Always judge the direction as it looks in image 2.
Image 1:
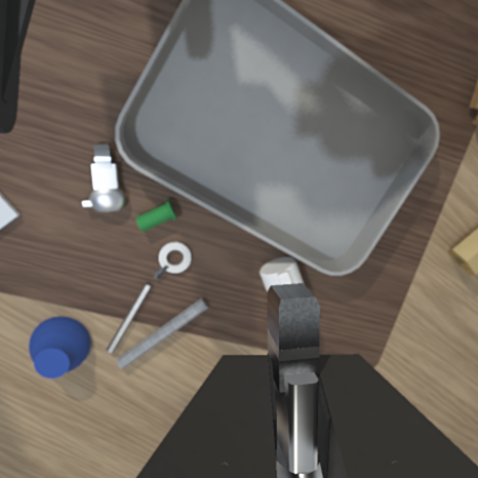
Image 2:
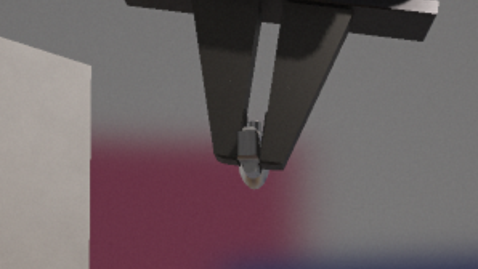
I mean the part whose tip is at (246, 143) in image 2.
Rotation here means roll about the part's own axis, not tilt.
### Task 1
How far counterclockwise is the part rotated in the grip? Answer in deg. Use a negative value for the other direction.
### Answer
9
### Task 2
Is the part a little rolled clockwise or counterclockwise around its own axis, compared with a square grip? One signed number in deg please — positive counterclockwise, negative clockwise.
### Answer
9
